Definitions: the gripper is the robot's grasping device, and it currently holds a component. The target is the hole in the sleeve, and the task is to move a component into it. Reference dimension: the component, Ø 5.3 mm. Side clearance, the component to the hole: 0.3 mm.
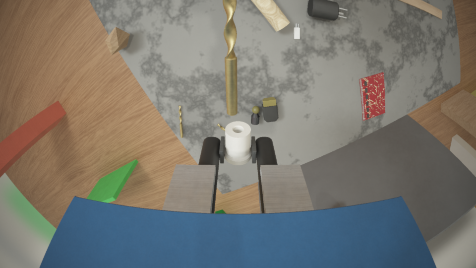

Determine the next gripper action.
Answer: Move the component 0.0030 m to the right and 0.0108 m away from the viewer. Then guide it straight in.
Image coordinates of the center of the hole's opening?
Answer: x=238, y=129
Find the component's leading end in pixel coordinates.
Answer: x=232, y=113
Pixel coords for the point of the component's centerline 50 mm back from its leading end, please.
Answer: x=229, y=8
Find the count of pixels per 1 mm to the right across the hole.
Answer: 1.7
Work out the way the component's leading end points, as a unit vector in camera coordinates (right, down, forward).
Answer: [0.00, 0.74, 0.67]
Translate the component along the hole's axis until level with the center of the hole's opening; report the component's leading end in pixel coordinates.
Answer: x=232, y=141
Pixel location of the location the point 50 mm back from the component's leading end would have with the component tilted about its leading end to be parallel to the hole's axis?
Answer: x=230, y=8
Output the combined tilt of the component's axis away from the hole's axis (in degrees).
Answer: 1.1°
